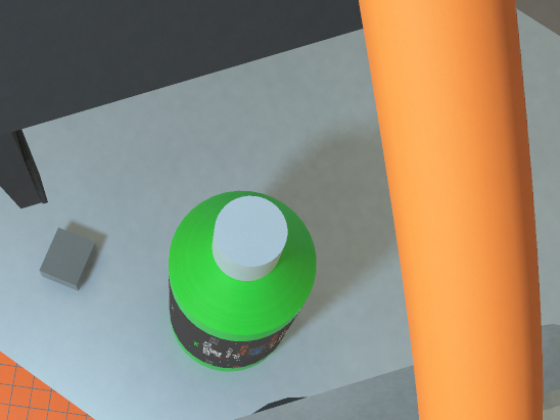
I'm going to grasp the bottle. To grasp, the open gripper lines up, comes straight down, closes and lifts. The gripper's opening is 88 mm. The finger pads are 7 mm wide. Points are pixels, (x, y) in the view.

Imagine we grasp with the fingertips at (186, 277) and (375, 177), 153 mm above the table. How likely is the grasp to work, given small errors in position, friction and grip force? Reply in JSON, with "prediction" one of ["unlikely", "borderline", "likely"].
{"prediction": "likely"}
